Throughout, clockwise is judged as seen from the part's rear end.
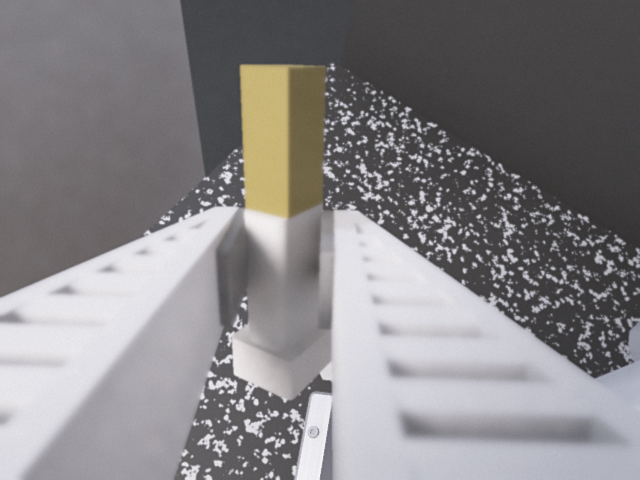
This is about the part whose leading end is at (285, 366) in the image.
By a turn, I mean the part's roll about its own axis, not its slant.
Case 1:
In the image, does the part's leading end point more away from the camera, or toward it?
Away
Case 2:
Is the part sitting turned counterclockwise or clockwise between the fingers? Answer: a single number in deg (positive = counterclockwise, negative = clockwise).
-31.1
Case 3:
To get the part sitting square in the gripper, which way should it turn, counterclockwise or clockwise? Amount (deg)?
31.1 degrees counterclockwise
